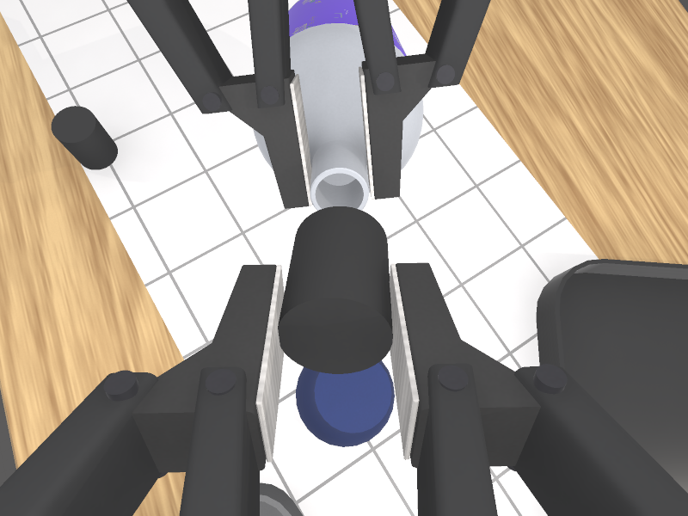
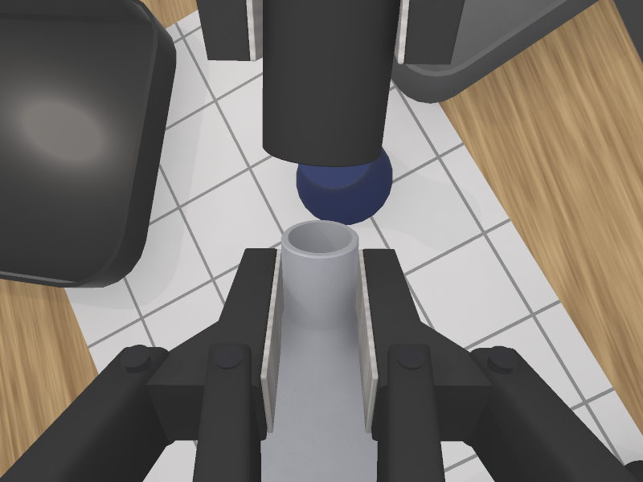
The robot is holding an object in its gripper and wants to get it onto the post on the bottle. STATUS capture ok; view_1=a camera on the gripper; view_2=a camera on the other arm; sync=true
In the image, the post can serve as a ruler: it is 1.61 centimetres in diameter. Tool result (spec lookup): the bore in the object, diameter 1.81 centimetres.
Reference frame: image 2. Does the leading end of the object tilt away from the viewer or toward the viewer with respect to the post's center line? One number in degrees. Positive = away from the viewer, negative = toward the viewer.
-2

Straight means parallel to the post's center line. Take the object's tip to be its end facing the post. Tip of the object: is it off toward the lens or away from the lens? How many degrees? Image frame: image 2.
Toward the lens, 2°

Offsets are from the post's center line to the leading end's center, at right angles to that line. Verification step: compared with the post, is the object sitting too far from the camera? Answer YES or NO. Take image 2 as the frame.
YES

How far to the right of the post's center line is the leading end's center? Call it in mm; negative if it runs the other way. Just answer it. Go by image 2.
+0.3

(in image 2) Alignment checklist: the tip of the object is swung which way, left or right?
left

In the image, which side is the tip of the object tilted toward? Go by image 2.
Left

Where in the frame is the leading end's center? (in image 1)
(341, 244)

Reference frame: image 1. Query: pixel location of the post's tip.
(339, 195)

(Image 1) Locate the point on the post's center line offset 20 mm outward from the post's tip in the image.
(340, 237)

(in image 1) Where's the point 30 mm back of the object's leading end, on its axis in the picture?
(334, 337)

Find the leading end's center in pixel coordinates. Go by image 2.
(321, 149)

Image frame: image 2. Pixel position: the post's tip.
(320, 236)

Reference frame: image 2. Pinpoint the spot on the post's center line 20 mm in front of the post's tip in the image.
(320, 140)

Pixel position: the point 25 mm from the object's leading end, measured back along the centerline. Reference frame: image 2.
(331, 3)

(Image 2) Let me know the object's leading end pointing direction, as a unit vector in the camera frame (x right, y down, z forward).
[-0.07, 0.89, 0.45]

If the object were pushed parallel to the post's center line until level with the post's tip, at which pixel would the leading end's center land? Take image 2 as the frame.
(321, 227)

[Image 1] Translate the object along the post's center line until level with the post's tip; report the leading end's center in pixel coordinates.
(340, 208)
